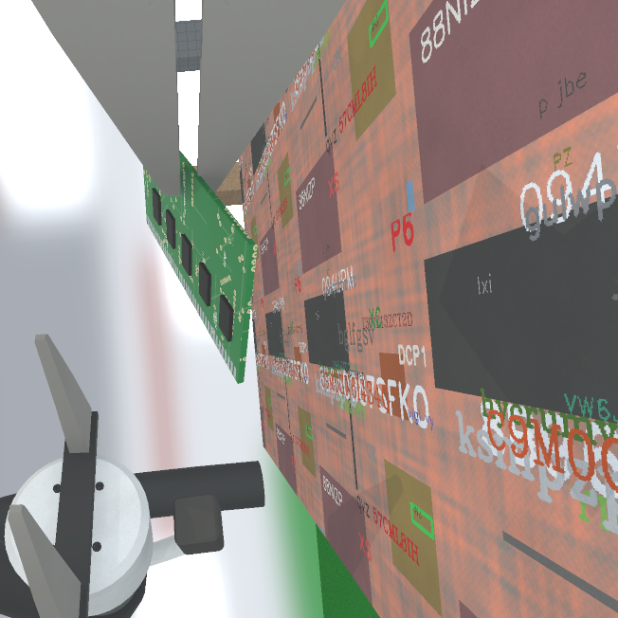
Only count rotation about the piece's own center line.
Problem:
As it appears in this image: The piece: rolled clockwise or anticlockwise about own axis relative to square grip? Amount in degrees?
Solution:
Anticlockwise, 19°
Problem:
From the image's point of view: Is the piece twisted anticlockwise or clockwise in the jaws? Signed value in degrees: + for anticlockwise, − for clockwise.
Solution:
19
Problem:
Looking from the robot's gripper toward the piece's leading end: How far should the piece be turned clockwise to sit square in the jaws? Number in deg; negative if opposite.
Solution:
19
